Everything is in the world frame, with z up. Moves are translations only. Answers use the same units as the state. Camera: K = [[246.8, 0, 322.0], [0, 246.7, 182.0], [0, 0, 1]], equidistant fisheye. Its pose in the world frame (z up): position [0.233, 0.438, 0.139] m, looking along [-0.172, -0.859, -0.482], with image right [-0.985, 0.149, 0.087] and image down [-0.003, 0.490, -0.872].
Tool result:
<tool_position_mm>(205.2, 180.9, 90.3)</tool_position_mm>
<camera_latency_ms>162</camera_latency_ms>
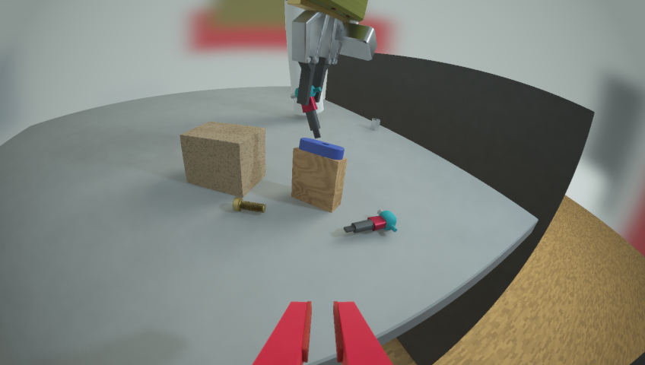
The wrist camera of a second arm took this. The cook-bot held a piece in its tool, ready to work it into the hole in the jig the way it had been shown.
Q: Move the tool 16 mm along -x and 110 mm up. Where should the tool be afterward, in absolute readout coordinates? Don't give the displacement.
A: (189.2, 180.9, 200.3)
